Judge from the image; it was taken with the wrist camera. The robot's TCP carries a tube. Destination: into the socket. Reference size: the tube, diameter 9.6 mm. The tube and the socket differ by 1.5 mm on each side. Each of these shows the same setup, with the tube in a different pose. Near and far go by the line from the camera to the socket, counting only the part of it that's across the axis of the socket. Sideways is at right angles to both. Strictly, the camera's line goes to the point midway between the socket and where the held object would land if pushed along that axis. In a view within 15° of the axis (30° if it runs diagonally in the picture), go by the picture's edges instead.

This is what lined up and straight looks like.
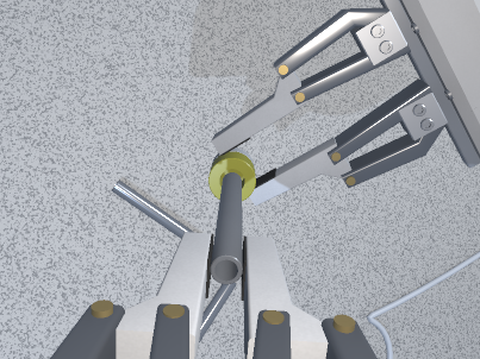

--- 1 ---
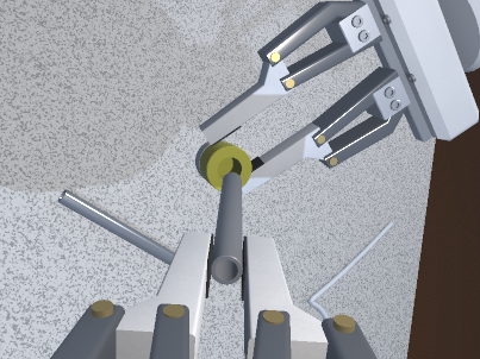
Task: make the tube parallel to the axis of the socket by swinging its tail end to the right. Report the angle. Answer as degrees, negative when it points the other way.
19
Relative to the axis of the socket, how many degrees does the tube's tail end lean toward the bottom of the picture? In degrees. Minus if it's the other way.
2
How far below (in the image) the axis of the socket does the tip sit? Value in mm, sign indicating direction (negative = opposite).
6
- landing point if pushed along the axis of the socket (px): [231, 180]

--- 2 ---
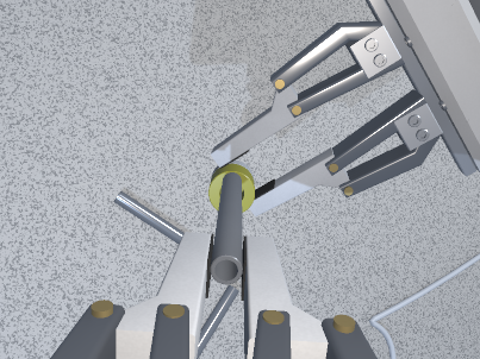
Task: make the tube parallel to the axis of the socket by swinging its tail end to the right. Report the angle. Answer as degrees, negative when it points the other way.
0
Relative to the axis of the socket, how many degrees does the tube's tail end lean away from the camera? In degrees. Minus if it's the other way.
0
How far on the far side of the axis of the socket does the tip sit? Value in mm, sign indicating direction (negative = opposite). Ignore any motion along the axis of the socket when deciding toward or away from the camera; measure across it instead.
-7
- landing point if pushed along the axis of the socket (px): [232, 180]

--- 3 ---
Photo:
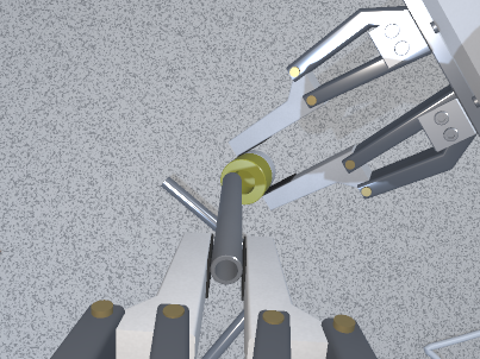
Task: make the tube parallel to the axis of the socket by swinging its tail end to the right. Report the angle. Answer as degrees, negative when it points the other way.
-15
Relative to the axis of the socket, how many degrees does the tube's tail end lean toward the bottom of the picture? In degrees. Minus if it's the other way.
1
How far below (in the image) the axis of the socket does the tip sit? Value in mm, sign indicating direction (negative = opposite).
-1
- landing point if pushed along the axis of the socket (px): [233, 180]

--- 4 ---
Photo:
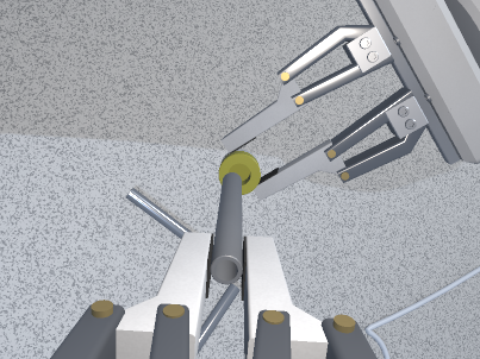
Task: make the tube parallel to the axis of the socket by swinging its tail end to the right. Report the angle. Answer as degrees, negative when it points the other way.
0
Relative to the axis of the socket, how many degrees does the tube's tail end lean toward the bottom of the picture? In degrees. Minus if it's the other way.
6
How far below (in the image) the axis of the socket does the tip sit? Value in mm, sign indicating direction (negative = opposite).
-1
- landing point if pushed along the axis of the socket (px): [233, 172]

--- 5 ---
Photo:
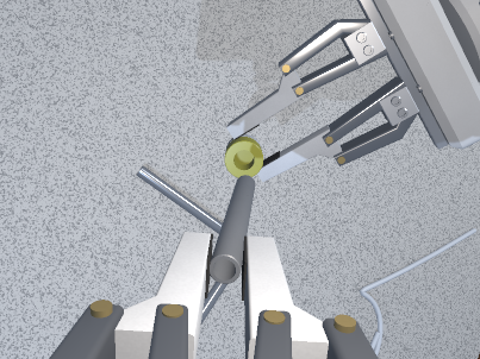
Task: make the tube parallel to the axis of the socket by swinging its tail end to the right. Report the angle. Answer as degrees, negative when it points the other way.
5
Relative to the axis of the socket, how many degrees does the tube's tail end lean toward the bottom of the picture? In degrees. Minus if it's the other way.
0
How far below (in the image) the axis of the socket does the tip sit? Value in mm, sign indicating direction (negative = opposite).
0
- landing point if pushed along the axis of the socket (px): [244, 160]

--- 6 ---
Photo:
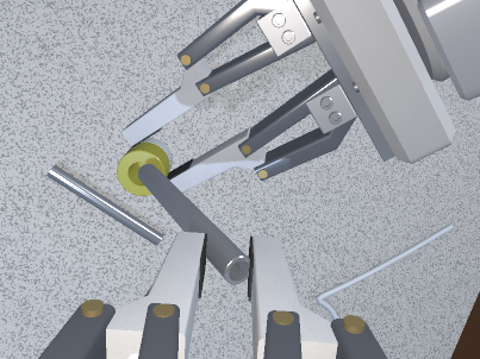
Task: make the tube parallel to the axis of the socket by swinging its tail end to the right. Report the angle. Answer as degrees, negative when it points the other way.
-24
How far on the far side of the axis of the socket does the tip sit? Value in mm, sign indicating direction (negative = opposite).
-5
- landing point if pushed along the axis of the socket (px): [150, 169]
